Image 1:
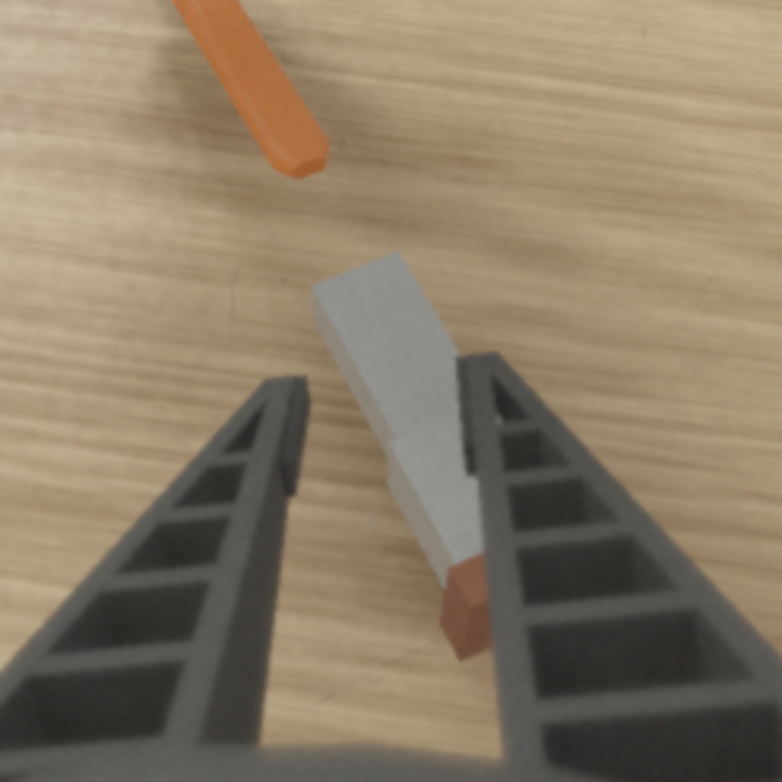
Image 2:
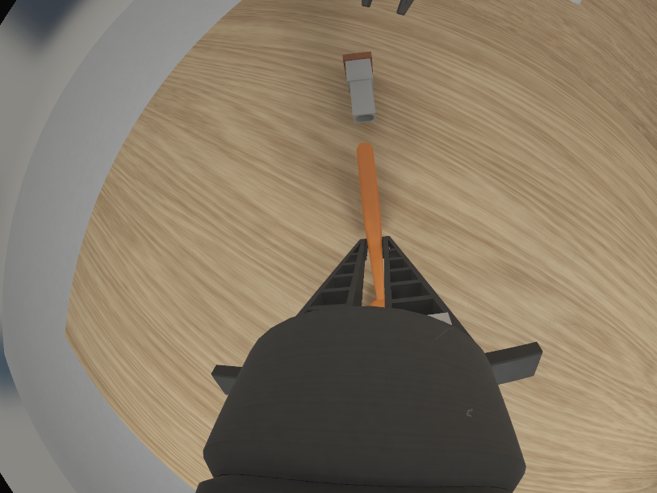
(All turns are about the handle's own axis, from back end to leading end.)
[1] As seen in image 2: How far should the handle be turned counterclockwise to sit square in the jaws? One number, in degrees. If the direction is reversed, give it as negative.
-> 0
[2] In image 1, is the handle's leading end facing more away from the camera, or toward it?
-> toward
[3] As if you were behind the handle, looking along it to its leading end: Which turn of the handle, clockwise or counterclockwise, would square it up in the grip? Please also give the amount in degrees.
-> 0°
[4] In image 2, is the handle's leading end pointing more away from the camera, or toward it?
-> away
